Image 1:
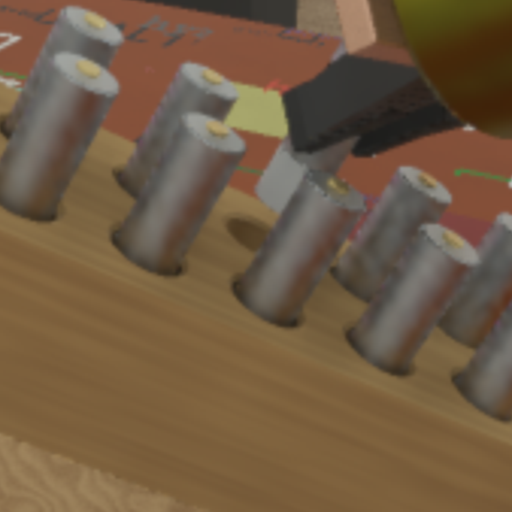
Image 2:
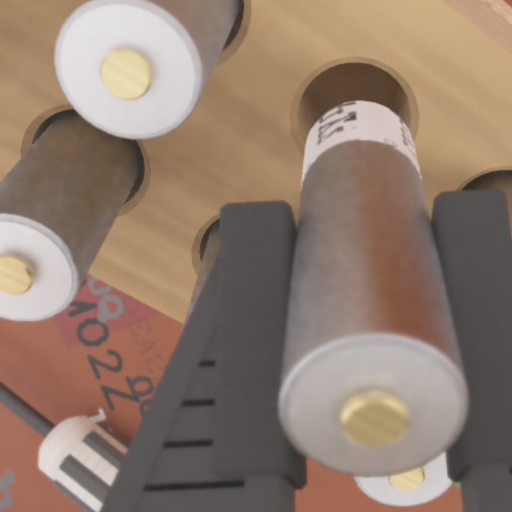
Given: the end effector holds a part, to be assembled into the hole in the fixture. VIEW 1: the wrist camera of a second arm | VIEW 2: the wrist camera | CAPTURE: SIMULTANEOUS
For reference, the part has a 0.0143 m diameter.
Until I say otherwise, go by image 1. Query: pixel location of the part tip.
(281, 203)
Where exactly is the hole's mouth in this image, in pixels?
(258, 236)
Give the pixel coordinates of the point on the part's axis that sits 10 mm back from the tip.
(303, 168)
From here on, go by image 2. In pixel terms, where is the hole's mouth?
(354, 121)
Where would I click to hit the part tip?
(359, 152)
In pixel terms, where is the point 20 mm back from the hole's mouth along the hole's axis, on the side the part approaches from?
(358, 181)
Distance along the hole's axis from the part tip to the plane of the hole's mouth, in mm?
10.0 mm
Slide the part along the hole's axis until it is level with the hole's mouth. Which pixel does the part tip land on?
(357, 124)
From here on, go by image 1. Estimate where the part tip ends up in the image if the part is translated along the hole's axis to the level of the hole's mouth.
(260, 238)
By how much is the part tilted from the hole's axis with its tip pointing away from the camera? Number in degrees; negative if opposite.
0
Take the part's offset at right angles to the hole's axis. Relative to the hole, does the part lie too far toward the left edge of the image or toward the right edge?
It lies too far toward the right edge.
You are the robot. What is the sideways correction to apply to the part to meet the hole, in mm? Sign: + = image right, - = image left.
-0.7 mm
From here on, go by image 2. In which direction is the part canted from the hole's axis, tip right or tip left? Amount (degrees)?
0°
